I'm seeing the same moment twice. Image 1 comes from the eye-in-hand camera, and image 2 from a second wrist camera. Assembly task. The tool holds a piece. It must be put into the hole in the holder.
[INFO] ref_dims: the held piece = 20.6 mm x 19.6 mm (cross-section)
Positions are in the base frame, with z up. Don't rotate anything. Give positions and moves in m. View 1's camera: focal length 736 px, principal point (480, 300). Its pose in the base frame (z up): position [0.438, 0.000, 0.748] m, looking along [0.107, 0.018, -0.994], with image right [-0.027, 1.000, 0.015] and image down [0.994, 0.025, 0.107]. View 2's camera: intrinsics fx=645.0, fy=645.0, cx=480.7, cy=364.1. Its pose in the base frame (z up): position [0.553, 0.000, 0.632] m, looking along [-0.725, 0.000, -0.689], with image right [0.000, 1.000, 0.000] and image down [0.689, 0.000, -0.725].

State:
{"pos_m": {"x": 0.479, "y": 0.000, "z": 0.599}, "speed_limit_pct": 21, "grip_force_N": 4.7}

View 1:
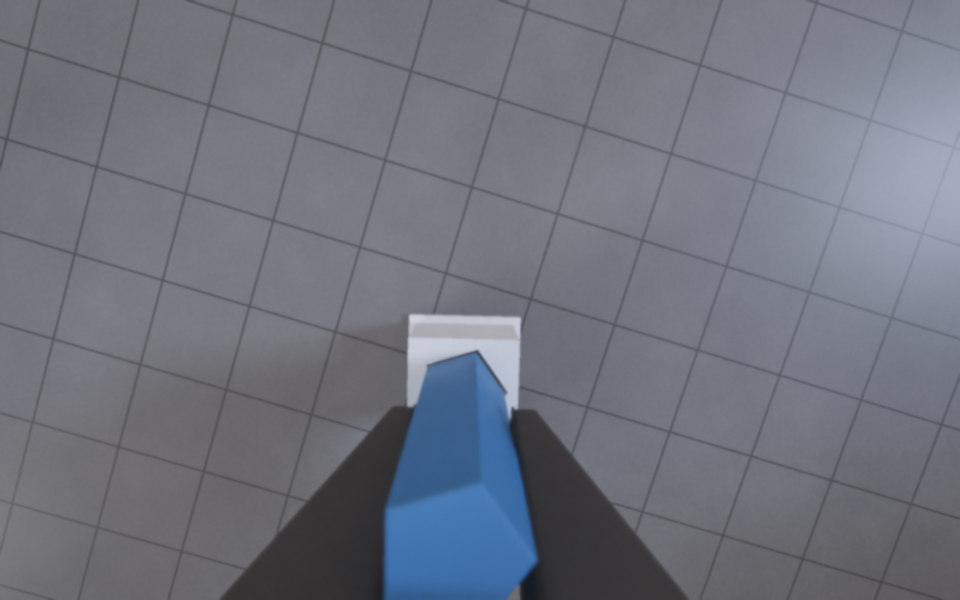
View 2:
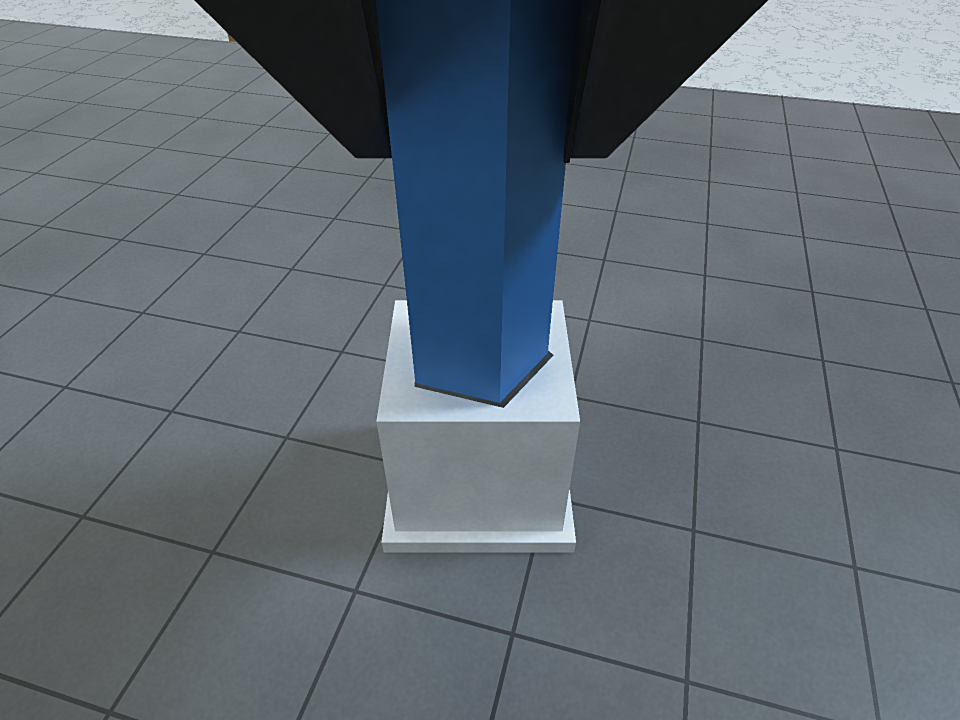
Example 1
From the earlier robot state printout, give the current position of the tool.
{"x": 0.479, "y": 0.000, "z": 0.599}

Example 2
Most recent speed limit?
21%

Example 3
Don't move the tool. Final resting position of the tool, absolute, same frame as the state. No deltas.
{"x": 0.479, "y": 0.000, "z": 0.599}
